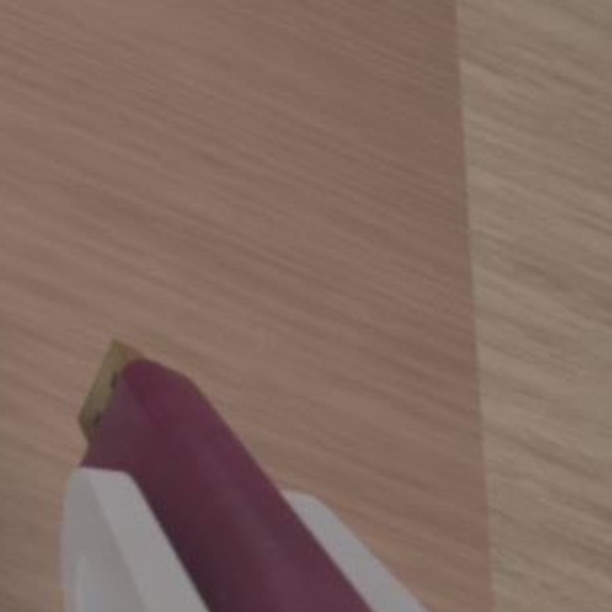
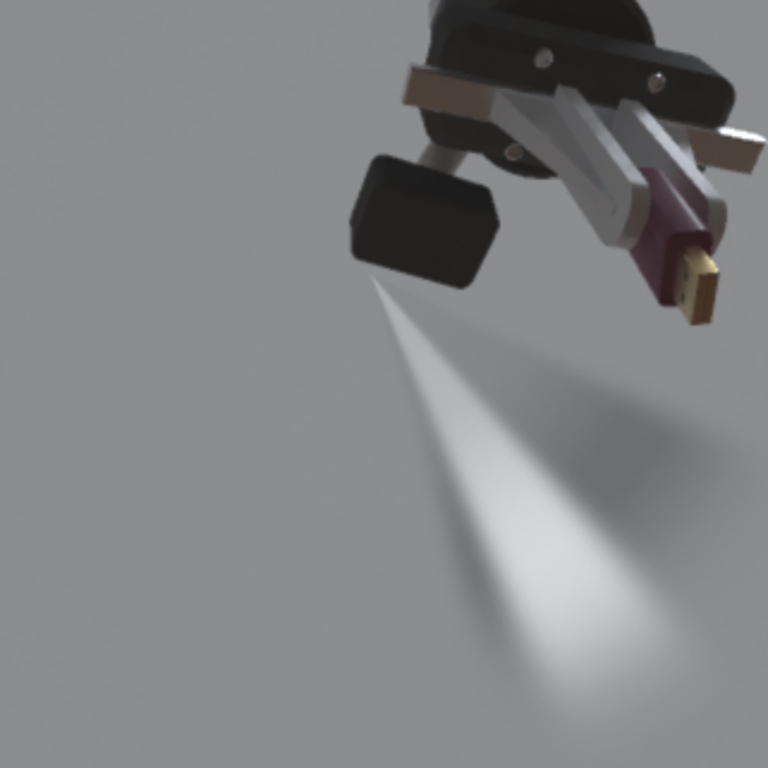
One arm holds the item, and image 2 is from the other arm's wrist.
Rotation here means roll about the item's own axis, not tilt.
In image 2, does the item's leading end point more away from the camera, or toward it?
Toward
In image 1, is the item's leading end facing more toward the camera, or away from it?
Away
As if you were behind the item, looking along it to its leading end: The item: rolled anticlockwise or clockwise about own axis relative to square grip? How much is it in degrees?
18° clockwise
